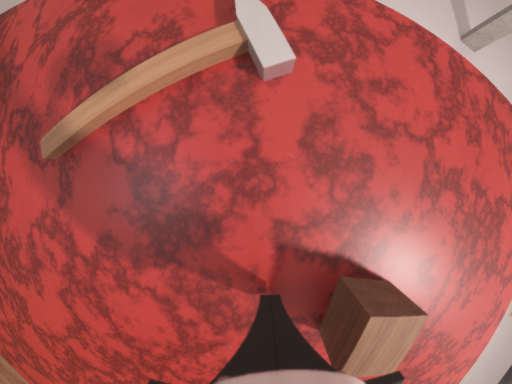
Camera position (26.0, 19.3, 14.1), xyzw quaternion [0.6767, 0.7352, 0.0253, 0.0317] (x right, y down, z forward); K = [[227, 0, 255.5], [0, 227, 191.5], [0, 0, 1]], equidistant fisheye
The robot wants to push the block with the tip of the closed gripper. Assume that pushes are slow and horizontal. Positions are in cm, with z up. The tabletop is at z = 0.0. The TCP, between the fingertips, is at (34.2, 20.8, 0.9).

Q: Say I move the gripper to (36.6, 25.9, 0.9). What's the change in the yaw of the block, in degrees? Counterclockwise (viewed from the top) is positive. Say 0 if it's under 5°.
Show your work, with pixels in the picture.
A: The push goes from (269, 300) to (334, 327).
In the picture, it goes mostly right.
The center of mass is at (368, 326). Projected to the push's height, it's at (359, 313).
The push's line passes below the center of mass.
Pushing right, below the center of mass, turns it counterclockwise.
Answer: 24
